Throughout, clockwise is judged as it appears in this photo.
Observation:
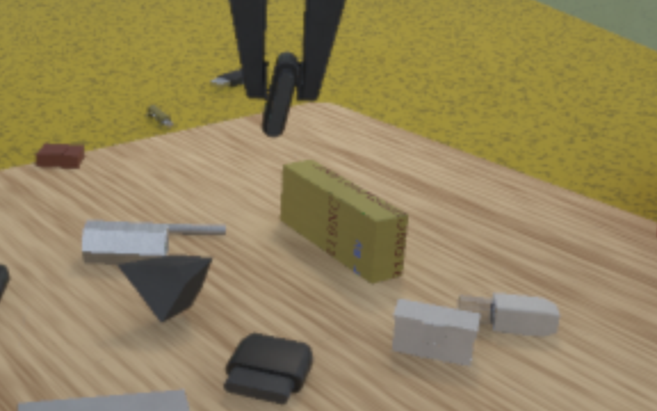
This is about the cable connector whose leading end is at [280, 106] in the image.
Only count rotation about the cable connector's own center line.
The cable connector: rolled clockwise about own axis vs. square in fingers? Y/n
Yes
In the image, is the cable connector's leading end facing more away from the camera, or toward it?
Toward
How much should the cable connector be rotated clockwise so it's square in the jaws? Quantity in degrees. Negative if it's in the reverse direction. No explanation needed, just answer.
-11
